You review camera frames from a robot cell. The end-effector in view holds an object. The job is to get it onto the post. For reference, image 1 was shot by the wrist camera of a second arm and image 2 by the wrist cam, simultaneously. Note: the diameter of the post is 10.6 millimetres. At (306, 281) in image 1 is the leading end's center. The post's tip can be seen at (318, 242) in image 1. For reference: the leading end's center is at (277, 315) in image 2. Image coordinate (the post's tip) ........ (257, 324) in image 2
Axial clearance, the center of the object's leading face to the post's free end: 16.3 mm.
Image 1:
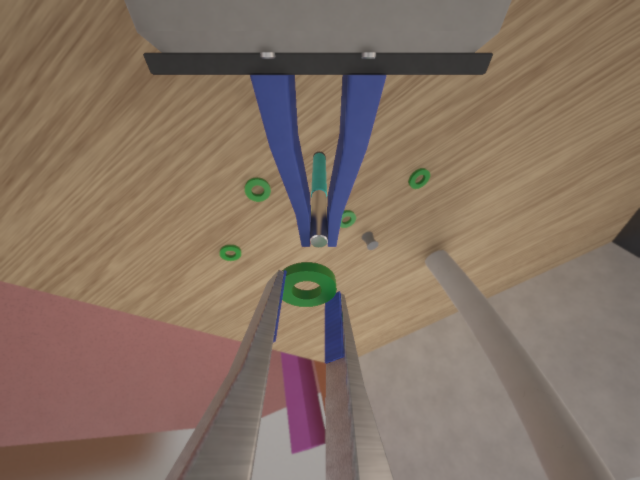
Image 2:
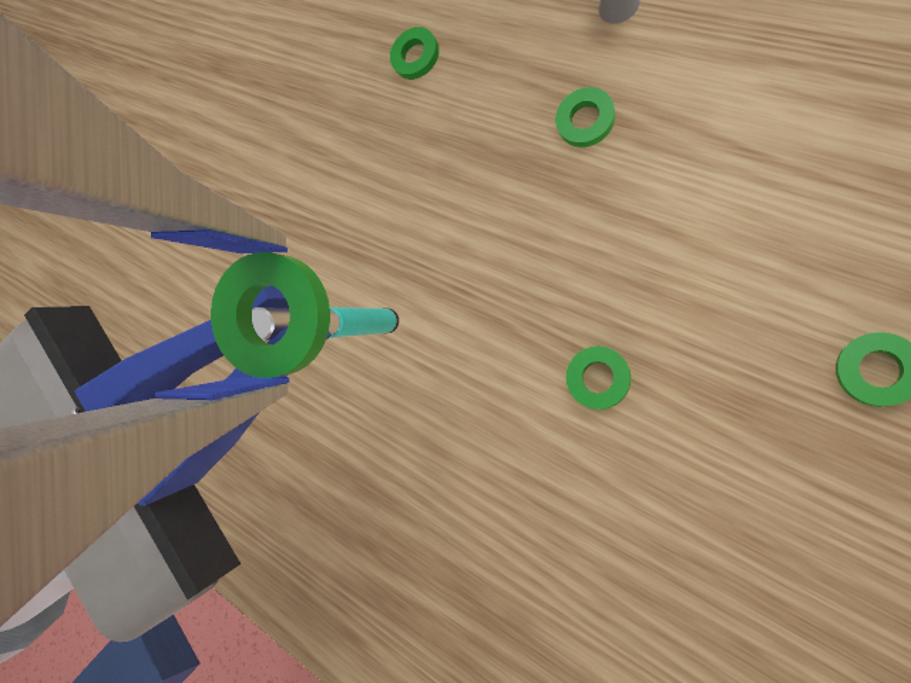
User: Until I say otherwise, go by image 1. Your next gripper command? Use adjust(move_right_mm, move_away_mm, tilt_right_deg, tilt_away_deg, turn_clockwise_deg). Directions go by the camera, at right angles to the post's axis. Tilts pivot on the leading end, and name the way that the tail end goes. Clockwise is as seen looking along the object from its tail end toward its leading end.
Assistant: adjust(6.3, -15.6, -2, 3, 0)
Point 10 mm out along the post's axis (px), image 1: (318, 255)
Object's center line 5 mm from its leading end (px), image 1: (306, 288)
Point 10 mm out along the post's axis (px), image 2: (238, 325)
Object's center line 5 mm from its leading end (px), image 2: (266, 315)
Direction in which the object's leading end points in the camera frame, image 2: [0.31, -0.04, 0.95]
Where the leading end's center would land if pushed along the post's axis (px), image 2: (306, 315)
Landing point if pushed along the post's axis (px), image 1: (307, 259)
